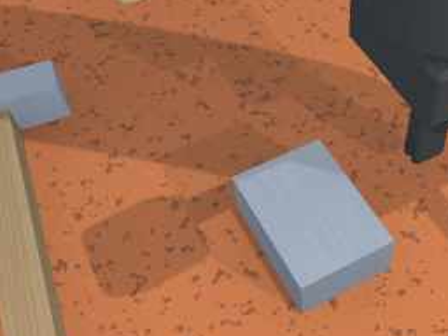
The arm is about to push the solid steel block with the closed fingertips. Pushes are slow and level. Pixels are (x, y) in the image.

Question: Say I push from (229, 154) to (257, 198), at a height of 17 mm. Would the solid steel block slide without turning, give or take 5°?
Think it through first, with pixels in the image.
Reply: In the image, it goes mostly down.
The center of mass is at (311, 223). Projected to the push's height, it's at (311, 216).
The push's line passes left of the center of mass.
Pushing down, left of the center of mass, turns it counterclockwise.
Answer: No
